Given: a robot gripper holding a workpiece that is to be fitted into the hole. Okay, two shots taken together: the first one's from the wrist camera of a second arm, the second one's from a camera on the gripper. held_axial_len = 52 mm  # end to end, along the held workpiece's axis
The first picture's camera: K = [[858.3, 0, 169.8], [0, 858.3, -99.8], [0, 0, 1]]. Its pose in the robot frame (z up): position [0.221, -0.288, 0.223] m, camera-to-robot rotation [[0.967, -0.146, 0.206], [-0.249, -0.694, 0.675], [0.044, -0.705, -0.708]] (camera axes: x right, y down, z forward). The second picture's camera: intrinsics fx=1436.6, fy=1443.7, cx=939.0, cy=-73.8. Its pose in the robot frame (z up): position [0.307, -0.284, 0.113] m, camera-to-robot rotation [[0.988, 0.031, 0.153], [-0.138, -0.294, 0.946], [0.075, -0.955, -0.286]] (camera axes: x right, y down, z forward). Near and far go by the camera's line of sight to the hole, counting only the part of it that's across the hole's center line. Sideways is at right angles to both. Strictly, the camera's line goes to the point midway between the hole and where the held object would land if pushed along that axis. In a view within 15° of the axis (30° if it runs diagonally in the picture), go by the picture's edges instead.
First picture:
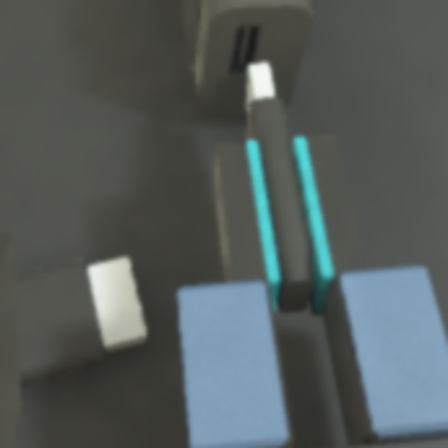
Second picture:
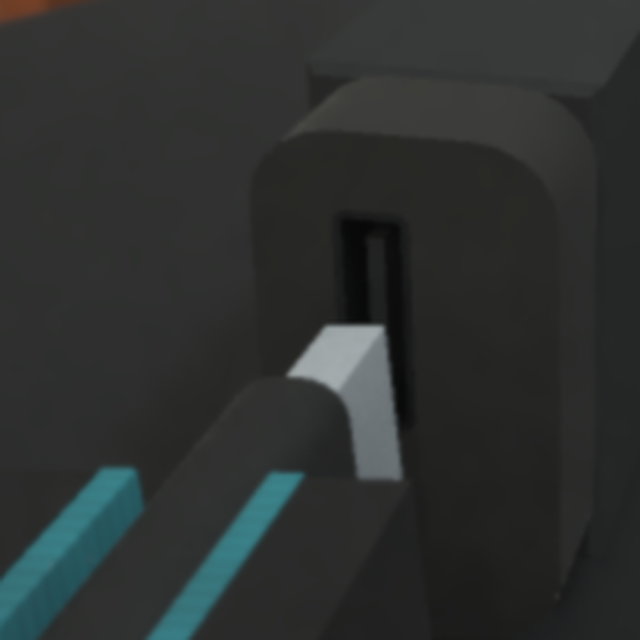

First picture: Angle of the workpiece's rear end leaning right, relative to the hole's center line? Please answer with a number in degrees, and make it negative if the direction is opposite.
0
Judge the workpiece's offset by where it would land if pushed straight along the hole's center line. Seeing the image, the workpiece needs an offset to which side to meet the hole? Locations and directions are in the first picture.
The left
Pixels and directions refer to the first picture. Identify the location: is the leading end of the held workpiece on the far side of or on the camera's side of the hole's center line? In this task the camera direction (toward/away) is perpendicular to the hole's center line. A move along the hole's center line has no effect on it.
Far side
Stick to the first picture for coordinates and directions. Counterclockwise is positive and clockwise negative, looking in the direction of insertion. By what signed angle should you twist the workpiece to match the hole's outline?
-4°
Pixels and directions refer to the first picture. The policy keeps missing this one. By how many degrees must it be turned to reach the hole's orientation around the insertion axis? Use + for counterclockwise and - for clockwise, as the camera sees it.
-4°
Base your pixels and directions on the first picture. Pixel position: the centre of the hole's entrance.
(244, 49)
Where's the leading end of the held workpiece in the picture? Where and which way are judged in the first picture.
(256, 85)
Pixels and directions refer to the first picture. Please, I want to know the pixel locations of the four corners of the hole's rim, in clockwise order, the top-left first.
(238, 26), (259, 26), (250, 70), (231, 71)
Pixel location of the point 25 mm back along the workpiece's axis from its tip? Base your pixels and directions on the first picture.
(273, 177)
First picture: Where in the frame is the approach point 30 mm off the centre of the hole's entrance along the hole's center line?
(262, 157)
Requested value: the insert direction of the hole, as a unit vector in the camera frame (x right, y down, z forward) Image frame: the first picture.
[-0.08, -0.71, 0.70]
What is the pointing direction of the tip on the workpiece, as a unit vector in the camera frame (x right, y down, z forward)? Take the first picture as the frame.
[-0.09, -0.71, 0.70]
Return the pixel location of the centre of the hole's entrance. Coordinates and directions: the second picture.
(375, 323)
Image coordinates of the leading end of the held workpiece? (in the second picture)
(368, 428)
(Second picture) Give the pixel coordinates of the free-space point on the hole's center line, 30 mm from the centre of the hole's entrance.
(186, 575)
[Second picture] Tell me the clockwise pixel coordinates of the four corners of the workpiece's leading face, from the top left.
(326, 323), (384, 324), (409, 528), (353, 527)
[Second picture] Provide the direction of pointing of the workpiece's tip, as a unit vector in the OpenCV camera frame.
[0.03, -0.28, 0.96]
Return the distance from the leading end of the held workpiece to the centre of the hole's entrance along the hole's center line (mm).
8
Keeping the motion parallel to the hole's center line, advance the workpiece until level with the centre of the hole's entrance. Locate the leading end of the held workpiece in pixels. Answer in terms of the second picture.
(406, 373)
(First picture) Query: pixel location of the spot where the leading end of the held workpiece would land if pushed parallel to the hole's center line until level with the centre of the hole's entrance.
(252, 59)
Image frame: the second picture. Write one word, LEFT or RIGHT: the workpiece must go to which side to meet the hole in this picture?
LEFT
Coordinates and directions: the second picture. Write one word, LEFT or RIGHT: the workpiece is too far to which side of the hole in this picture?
RIGHT
